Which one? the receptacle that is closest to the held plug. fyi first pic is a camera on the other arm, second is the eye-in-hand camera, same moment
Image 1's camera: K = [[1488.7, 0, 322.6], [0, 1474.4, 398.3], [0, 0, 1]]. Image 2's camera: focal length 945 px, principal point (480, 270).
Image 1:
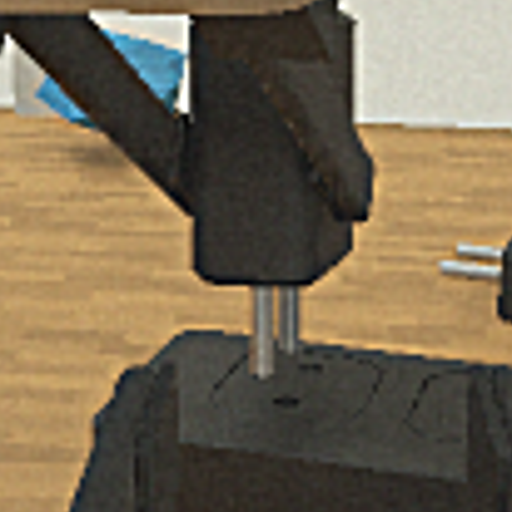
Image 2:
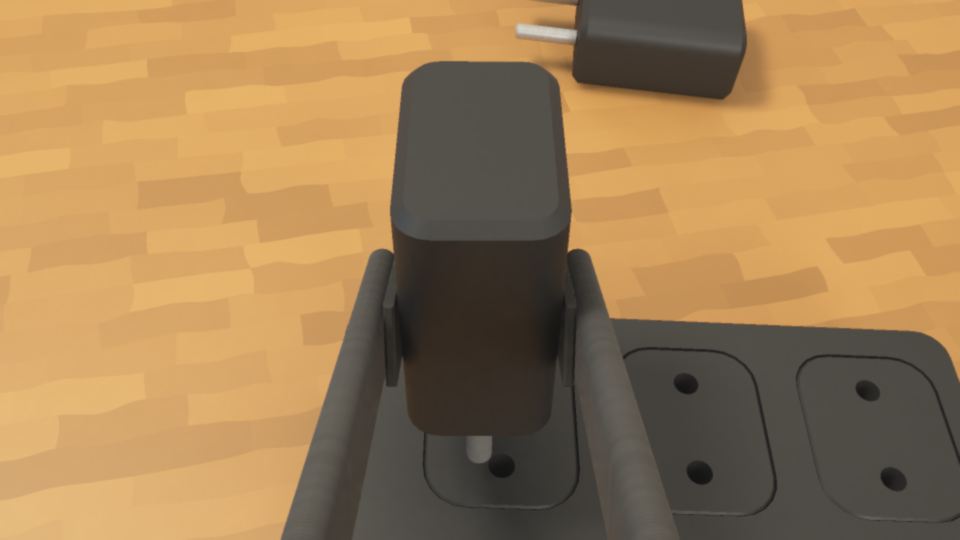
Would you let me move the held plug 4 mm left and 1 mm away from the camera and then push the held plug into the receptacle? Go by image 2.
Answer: Not yet. That move goes the wrong way. Swing the held plug's top 4 deg right and 5 deg towards the camera, pivoting on its tip. Move the held plug 4 mm right and 1 mm away from the camera. Then slide it straight in.
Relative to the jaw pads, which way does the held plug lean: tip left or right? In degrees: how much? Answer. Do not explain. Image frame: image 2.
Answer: 0 deg
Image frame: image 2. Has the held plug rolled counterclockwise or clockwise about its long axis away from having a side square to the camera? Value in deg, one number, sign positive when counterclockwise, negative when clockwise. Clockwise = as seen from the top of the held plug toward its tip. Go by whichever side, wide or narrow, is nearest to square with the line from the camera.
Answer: 0
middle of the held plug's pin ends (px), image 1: (276, 362)
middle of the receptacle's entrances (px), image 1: (299, 384)
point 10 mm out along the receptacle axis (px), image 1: (301, 334)
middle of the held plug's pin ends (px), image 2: (479, 409)
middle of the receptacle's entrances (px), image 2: (501, 419)
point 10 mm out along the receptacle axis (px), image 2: (505, 391)
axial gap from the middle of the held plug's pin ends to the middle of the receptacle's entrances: 4 mm
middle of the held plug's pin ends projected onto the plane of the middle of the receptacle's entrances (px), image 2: (477, 420)
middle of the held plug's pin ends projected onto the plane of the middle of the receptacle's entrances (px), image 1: (275, 382)
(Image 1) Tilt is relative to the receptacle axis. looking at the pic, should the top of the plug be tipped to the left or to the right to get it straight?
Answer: right
